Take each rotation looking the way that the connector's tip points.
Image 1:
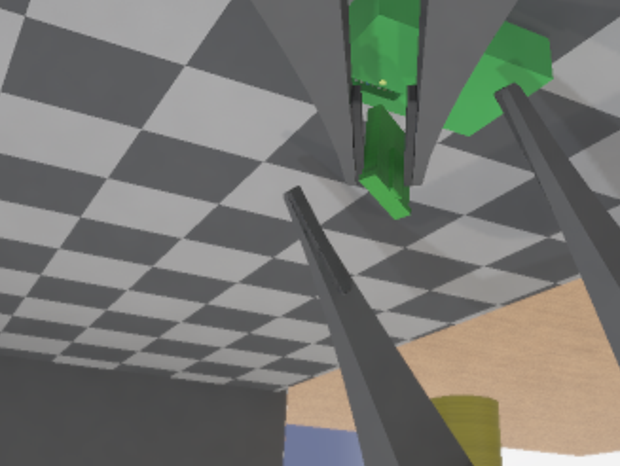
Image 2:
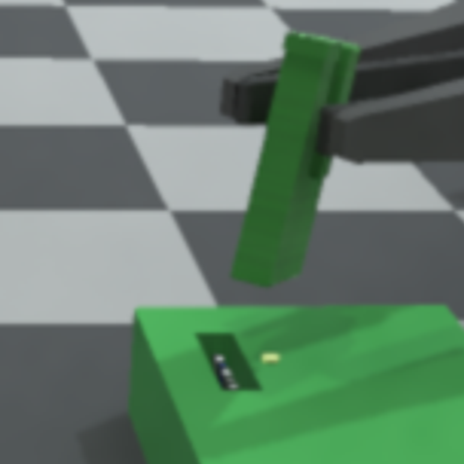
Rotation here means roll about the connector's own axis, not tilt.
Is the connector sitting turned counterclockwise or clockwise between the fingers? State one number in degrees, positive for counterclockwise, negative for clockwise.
31
